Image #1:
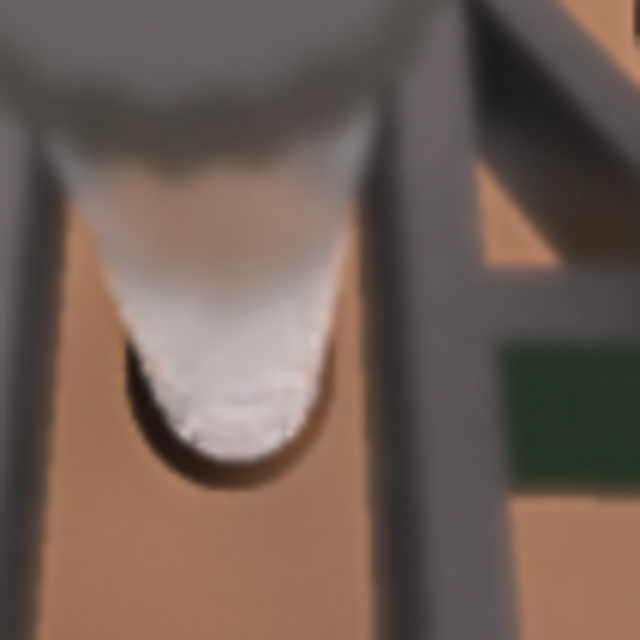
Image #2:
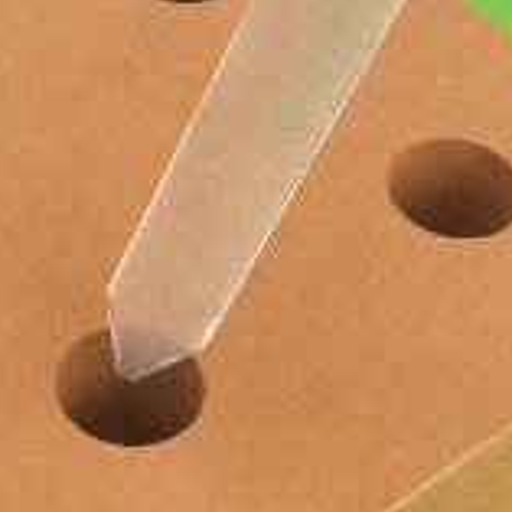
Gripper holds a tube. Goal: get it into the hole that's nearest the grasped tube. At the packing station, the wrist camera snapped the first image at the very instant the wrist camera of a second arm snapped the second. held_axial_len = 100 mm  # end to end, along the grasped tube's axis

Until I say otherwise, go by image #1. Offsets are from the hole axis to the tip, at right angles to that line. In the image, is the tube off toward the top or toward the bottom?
Bottom
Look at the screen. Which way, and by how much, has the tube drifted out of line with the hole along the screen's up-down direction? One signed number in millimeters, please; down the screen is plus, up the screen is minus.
+1 mm
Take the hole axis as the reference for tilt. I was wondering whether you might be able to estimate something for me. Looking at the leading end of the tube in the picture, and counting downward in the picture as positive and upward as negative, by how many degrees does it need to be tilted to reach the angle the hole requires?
-2.9°
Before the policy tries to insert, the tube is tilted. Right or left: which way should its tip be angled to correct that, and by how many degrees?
Left, 13.8 degrees
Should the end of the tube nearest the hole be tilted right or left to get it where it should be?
left
